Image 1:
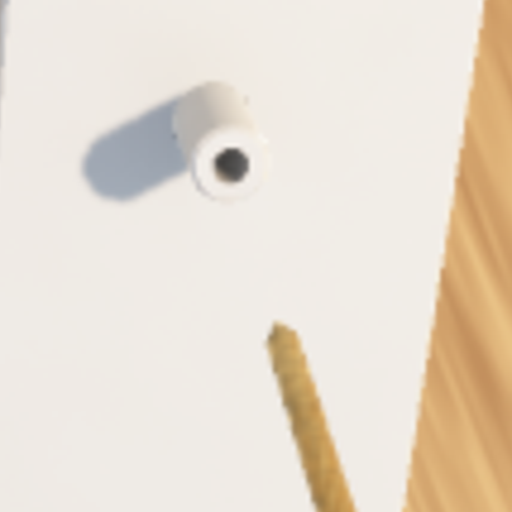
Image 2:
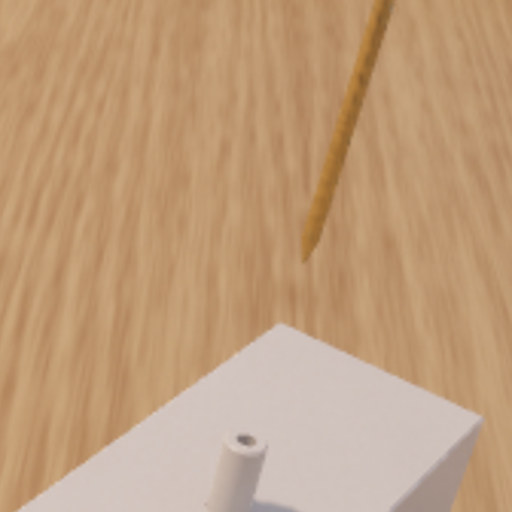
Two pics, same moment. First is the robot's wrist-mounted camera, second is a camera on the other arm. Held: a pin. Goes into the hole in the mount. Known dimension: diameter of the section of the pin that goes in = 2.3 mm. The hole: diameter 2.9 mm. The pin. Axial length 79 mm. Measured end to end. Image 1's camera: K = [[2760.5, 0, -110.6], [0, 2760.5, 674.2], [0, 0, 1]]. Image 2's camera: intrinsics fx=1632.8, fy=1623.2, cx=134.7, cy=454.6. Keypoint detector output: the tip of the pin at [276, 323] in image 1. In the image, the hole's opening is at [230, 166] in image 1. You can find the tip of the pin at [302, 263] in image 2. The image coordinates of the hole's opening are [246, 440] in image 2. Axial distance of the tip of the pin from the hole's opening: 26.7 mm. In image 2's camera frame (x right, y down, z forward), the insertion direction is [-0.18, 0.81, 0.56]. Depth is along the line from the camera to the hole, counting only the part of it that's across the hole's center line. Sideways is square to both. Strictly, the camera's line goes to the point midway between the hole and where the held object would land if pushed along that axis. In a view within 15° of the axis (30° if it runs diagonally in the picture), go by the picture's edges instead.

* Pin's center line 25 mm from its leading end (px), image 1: [326, 481]
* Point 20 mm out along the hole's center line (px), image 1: [268, 256]
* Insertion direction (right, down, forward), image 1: [-0.02, -0.48, 0.88]
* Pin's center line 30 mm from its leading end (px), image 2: [371, 41]
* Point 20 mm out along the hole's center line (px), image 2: [281, 314]
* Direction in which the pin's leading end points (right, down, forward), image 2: [-0.21, 0.81, 0.55]
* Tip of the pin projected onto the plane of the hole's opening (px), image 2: [255, 433]
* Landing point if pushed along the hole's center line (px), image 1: [226, 196]

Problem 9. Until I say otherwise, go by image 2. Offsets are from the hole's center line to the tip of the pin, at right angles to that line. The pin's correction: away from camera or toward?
Toward the camera.

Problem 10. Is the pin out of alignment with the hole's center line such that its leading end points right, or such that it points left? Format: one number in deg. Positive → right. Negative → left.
-2

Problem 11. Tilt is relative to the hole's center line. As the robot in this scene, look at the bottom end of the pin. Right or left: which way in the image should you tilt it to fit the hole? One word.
right

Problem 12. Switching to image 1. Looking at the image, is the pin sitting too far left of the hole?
Yes
